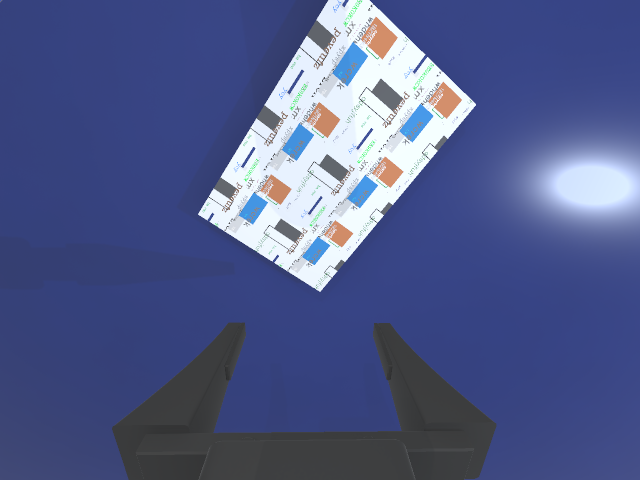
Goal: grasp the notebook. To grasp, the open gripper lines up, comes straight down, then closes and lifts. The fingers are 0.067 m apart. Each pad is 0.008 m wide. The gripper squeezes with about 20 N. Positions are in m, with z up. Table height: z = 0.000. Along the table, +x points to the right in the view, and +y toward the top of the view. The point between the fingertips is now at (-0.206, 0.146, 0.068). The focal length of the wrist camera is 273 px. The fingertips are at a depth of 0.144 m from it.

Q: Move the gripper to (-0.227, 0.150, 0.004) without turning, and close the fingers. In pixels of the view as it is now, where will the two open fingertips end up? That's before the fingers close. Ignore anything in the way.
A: (237, 269) and (328, 270)

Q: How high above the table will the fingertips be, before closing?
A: 0.004 m

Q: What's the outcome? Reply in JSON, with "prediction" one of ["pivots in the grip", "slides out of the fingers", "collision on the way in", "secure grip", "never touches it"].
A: {"prediction": "collision on the way in"}
